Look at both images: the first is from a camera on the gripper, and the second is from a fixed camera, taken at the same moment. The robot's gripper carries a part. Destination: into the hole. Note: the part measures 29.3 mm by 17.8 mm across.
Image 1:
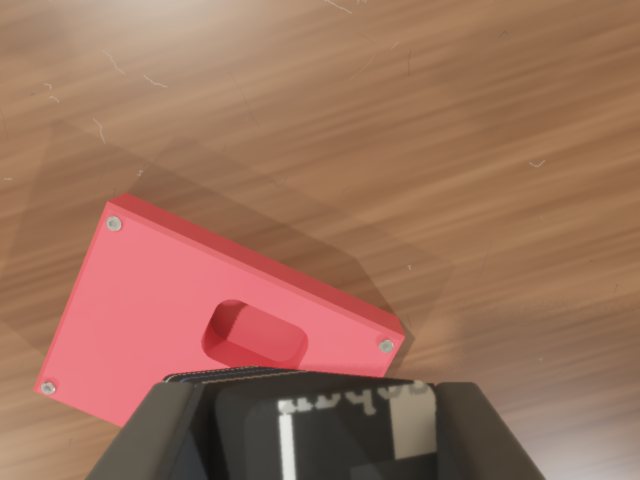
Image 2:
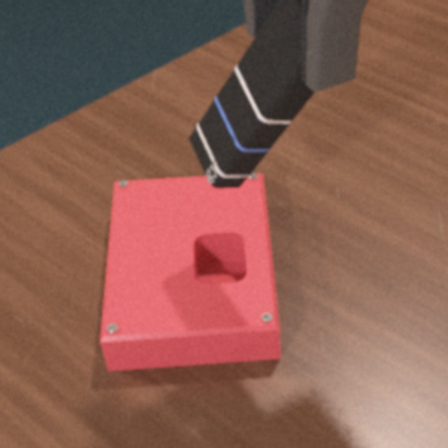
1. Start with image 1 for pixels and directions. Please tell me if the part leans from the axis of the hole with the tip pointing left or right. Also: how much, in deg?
15° left
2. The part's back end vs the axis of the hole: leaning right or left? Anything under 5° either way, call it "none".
Right
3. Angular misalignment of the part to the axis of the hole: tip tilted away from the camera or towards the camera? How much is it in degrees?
30° away
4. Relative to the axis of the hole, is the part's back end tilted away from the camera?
No
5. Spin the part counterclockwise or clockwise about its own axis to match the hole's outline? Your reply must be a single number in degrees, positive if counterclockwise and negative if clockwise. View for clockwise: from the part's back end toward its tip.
-26
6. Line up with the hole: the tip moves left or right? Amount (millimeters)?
6.9 mm right
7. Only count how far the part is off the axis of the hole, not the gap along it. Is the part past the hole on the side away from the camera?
No
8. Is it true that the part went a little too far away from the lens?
No
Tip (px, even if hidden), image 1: x=214, y=402
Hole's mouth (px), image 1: x=254, y=343
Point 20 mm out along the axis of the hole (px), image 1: x=248, y=368
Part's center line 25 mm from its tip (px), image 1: x=237, y=411
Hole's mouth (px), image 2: x=219, y=257
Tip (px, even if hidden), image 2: x=215, y=162
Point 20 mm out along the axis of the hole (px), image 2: x=216, y=225
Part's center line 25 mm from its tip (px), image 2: x=241, y=125
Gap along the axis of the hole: 50.3 mm
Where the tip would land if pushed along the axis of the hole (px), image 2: x=223, y=247
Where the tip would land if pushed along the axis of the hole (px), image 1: x=238, y=330
